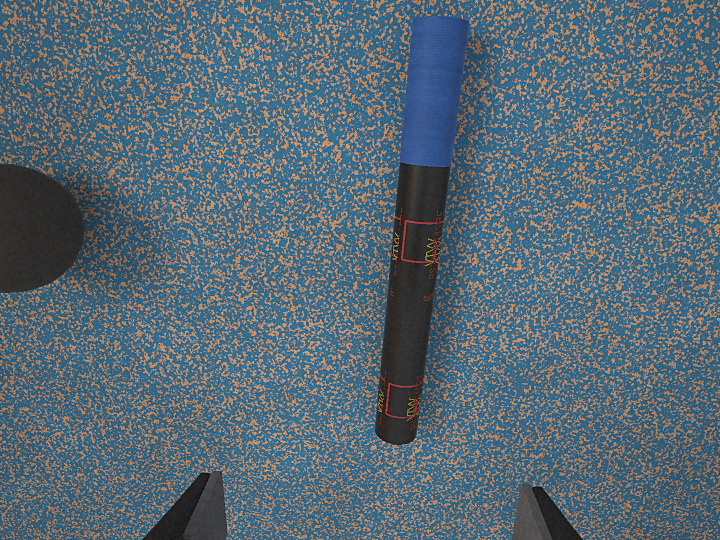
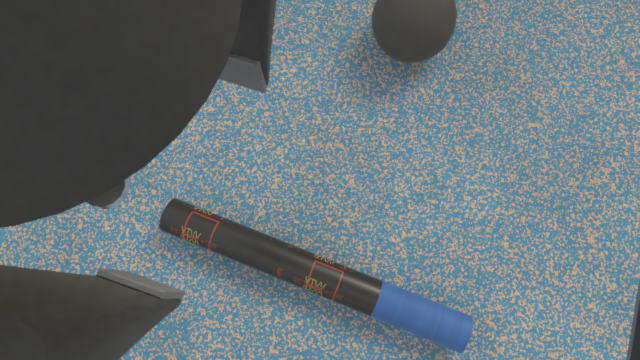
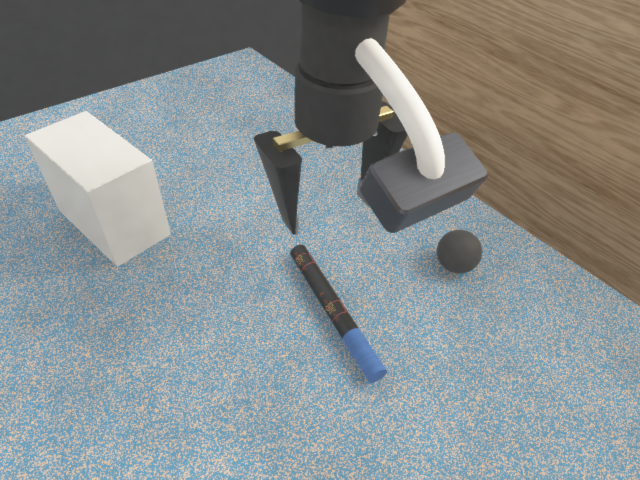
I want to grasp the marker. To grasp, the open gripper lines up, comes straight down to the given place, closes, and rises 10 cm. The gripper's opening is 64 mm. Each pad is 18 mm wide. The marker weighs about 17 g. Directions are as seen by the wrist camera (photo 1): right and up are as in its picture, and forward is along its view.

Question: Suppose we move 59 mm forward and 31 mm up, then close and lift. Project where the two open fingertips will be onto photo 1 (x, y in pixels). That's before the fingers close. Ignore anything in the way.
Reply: (272, 331) and (457, 337)

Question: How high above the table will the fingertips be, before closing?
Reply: 12 mm

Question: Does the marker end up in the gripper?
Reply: No

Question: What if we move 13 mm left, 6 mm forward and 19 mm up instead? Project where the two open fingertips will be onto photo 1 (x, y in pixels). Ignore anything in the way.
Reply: (175, 408) and (448, 418)

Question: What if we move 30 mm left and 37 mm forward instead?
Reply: (158, 442) and (371, 451)
